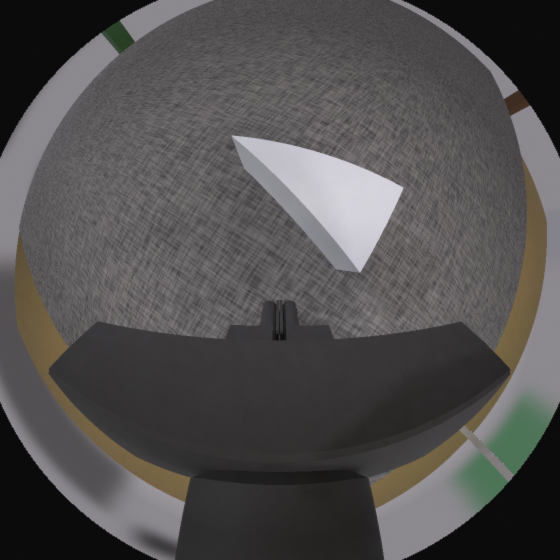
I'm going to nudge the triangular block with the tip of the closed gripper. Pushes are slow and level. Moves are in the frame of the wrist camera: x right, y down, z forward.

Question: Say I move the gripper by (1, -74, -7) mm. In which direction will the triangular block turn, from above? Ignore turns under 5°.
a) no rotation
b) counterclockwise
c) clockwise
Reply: c
